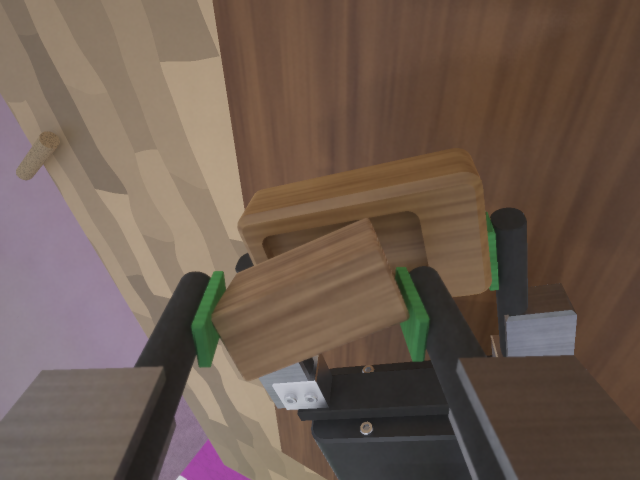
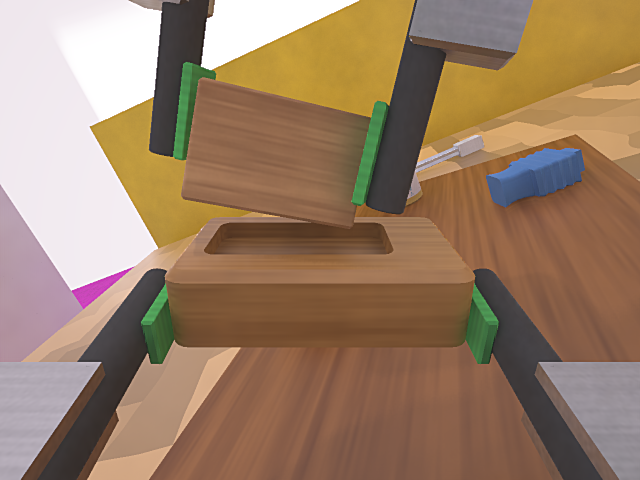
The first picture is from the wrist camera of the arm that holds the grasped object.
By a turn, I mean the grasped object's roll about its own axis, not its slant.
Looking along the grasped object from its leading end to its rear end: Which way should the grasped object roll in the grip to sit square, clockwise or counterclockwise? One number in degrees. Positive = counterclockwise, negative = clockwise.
24
